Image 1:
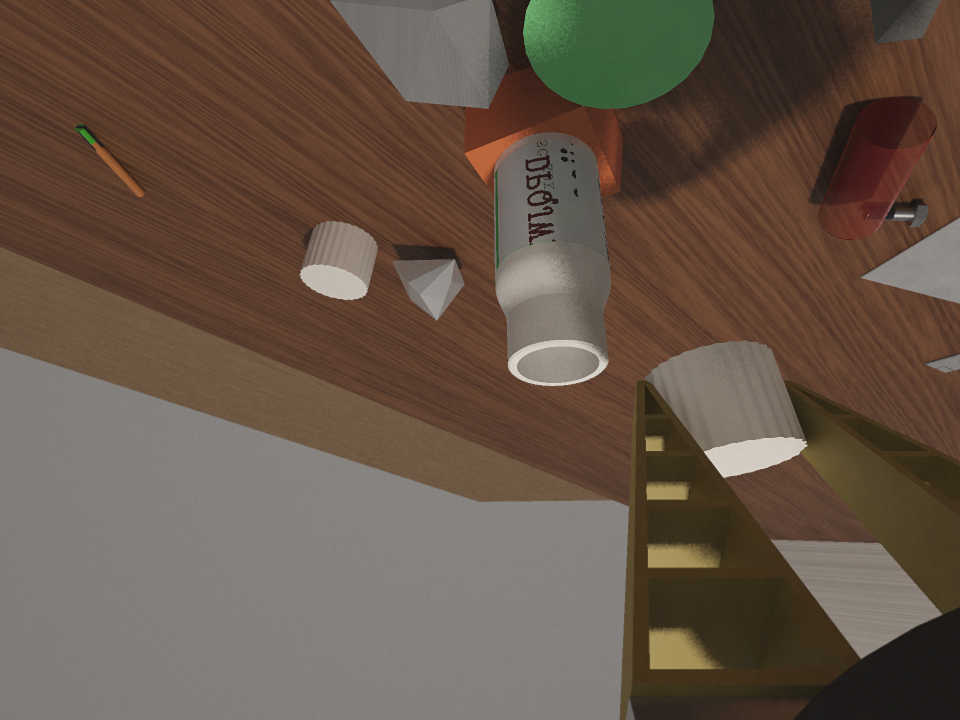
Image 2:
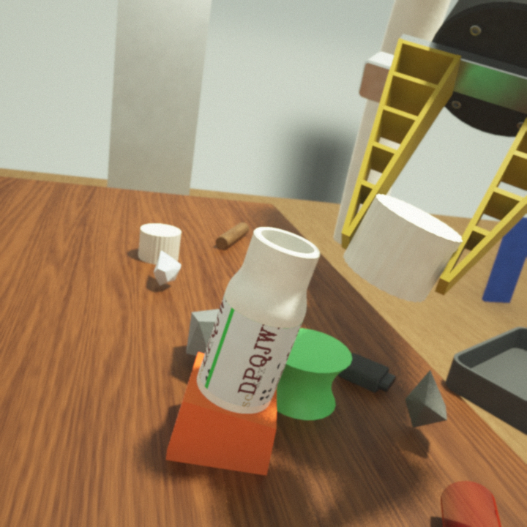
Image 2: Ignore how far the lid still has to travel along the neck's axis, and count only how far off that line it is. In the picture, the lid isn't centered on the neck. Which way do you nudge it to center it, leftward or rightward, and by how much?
Leftward, 43.4 mm

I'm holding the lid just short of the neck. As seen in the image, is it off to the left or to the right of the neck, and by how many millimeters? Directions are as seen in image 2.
To the right, 43.4 mm

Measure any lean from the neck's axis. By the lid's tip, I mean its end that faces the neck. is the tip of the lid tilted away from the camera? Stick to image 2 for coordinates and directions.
yes

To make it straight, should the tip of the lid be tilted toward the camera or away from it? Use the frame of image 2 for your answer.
The tip should be tilted 2° toward the camera.

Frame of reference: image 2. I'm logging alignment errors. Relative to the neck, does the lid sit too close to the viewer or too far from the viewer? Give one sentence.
It sits too close to the viewer.

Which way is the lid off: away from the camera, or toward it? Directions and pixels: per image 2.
toward

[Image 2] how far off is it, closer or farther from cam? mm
closer, 7.9 mm

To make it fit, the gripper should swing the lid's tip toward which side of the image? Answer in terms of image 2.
Right

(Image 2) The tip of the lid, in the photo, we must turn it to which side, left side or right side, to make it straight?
right
